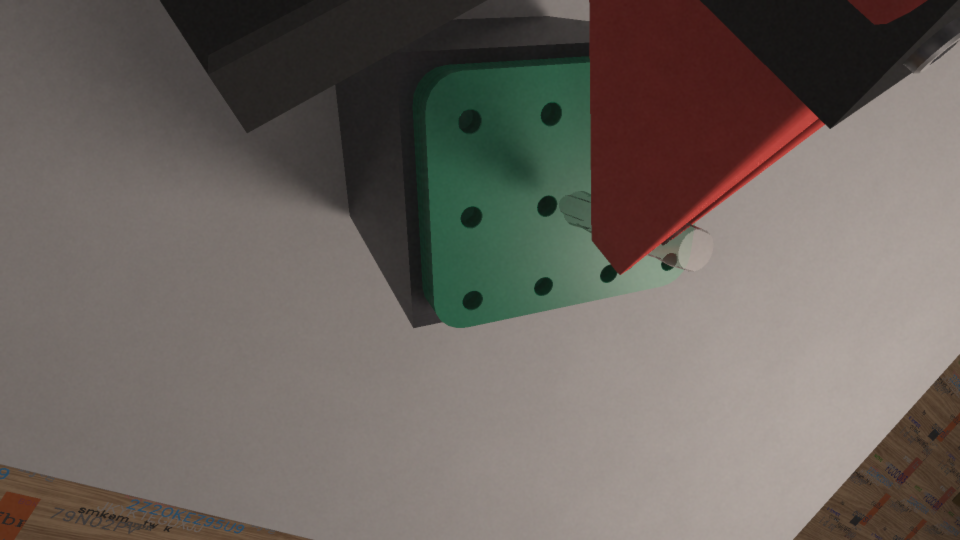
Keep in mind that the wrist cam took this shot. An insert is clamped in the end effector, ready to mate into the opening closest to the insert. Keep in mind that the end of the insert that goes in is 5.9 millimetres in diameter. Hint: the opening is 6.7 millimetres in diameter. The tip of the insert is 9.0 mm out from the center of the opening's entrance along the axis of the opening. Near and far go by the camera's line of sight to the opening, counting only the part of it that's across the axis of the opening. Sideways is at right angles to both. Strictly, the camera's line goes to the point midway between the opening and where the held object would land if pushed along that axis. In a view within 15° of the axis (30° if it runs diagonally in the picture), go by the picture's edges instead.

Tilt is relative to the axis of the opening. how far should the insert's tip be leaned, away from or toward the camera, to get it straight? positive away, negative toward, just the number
-3.7°
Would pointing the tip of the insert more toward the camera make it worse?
No
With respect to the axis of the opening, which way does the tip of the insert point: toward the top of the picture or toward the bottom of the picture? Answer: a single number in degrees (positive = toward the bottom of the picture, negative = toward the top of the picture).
7.0
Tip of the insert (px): (567, 204)
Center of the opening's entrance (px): (547, 206)
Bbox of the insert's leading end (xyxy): [558, 194, 575, 214]
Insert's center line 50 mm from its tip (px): (679, 244)
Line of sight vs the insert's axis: 32.6°
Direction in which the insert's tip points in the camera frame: [-0.38, -0.29, 0.88]
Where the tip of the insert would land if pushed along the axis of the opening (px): (553, 195)
